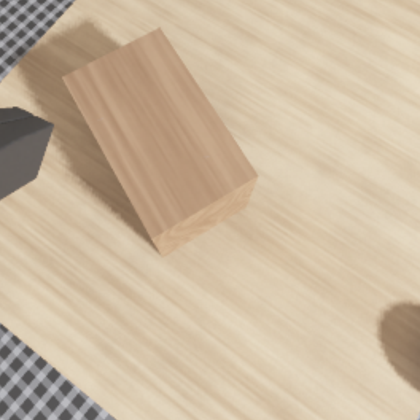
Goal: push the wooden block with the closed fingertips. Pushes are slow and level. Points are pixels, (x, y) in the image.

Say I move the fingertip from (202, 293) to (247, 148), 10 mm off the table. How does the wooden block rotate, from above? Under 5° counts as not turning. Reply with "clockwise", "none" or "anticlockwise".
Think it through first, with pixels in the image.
In the image, it goes mostly up.
The center of mass is at (161, 147). Projected to the push's height, it's at (164, 160).
The push's line passes right of the center of mass.
Pushing up, right of the center of mass, turns it counterclockwise.
Answer: anticlockwise
